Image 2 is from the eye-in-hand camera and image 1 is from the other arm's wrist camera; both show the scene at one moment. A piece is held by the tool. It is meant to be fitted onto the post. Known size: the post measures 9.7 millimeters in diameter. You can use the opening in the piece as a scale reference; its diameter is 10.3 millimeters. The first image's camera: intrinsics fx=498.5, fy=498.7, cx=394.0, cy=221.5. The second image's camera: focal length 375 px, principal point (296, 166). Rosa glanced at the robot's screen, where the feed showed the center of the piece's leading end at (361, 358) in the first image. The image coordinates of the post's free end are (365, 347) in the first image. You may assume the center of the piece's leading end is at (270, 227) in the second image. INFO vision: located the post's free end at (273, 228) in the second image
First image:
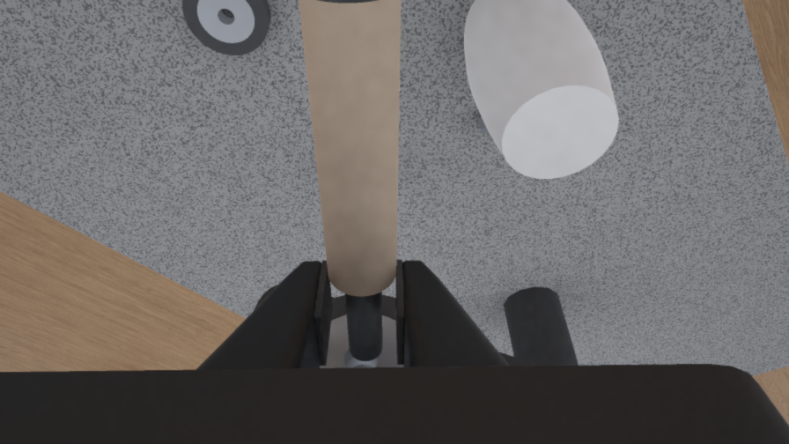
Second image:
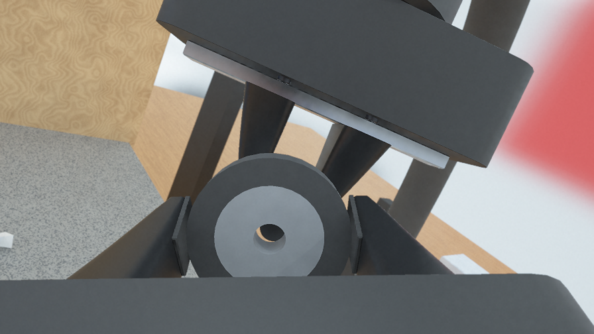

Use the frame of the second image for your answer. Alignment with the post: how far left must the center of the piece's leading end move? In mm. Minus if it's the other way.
-0.9

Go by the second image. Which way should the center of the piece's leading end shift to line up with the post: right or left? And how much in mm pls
right, 0.9 mm

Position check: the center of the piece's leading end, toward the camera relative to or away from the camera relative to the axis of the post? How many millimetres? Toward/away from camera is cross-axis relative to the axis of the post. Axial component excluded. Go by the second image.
toward, 1.5 mm
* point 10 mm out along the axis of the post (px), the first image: (366, 367)
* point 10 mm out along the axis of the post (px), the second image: (272, 239)
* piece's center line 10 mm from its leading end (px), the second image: (269, 238)
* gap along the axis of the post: 3.7 mm
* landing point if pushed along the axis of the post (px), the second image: (271, 224)
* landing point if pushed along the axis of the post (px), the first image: (361, 350)
